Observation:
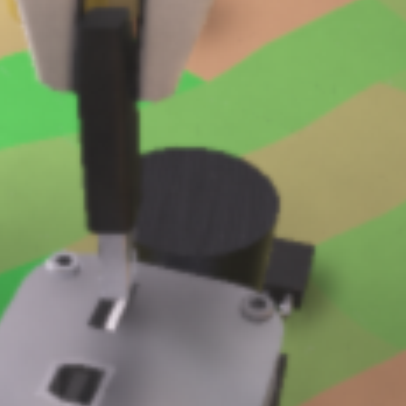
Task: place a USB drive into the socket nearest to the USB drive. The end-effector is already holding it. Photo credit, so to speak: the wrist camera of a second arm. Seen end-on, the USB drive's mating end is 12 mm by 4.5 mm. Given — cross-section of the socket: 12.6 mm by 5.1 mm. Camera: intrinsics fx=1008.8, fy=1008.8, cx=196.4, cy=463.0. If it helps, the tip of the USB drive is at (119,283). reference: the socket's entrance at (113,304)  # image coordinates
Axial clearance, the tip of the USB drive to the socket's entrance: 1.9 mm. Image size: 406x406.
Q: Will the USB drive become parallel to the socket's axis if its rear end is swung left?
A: no
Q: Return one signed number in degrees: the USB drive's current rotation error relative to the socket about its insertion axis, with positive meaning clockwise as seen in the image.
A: -11
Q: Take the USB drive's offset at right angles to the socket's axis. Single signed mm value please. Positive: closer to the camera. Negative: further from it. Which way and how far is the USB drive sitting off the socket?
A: -3.0
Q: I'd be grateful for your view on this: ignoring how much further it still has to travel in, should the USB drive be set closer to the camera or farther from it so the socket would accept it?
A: closer
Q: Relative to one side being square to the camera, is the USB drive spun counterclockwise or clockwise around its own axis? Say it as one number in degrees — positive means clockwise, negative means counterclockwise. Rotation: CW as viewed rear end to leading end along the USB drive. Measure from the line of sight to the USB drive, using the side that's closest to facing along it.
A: 8
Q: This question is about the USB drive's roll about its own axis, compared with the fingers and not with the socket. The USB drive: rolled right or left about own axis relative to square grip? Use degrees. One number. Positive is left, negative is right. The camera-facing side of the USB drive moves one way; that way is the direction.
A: 1
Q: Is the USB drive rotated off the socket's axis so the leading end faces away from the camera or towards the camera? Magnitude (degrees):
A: towards, 17°
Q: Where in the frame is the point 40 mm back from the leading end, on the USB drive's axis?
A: (104,27)
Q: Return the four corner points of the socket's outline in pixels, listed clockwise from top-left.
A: (110,277), (139,283), (116,333), (86,326)
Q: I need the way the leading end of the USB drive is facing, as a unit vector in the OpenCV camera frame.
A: [0.01, 0.82, 0.57]
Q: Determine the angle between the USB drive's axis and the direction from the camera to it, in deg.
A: 66°
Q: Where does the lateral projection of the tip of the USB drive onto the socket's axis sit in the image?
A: (113,295)
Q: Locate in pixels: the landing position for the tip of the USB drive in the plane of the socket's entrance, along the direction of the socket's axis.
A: (119,292)
